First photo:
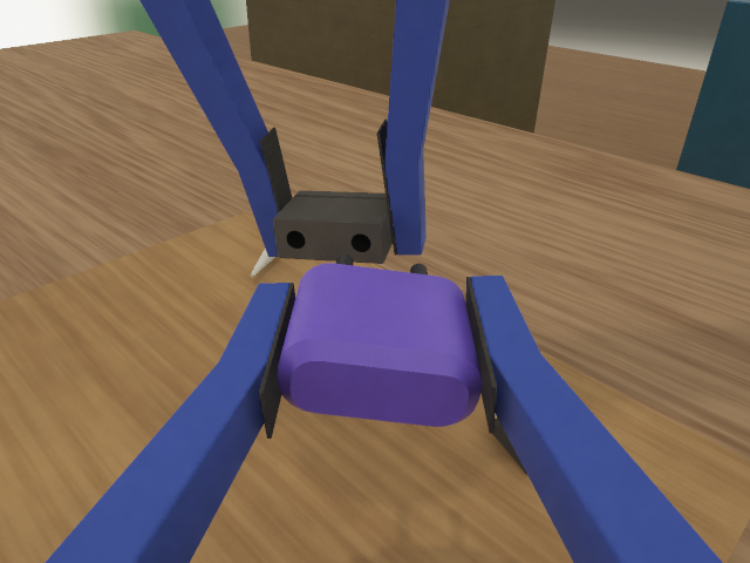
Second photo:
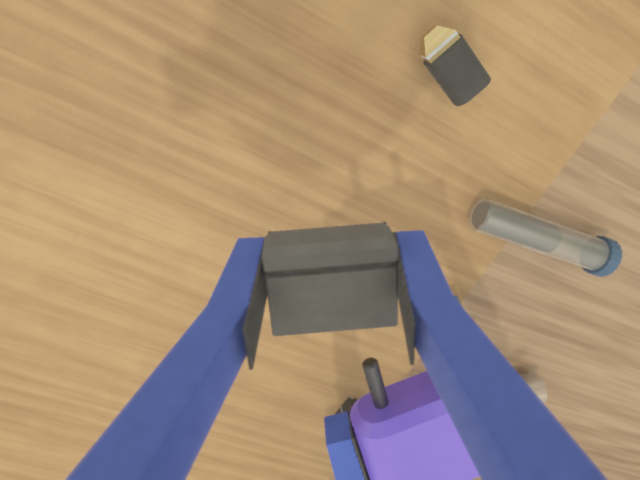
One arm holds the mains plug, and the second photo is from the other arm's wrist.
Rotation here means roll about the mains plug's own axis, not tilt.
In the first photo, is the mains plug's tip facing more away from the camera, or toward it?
away

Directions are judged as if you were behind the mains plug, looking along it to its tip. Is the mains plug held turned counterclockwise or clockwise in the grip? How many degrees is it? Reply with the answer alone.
clockwise, 10 degrees

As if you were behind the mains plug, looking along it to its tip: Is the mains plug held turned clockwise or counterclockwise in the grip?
clockwise
